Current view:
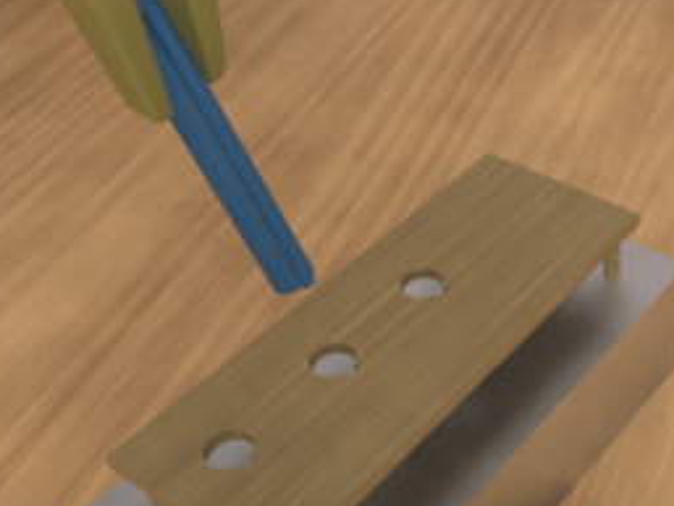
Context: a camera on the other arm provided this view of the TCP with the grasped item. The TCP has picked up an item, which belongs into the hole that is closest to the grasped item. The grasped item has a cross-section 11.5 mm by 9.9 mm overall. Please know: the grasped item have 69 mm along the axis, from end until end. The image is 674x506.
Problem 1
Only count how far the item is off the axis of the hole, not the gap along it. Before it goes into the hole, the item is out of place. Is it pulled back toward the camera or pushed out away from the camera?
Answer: Pulled back
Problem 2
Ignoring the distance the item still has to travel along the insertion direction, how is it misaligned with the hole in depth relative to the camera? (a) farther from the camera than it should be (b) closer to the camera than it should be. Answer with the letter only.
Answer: b
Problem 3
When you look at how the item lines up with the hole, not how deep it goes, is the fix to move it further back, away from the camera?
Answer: Yes
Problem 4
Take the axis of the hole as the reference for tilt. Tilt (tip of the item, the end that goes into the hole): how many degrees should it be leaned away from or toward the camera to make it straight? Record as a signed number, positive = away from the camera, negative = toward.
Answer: 6°
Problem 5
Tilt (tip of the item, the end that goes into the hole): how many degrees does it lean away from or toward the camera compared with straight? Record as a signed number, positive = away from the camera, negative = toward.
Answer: -6°
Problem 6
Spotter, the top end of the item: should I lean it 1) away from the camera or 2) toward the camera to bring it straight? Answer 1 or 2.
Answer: 2
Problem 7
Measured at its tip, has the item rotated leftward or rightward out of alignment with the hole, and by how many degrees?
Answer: Rightward, 14°
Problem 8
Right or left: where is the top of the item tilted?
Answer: left
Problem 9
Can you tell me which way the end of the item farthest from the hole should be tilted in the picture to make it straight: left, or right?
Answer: Right
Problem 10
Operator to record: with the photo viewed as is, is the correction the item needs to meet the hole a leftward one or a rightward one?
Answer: Rightward
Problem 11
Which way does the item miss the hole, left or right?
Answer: left
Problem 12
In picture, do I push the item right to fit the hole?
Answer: Yes
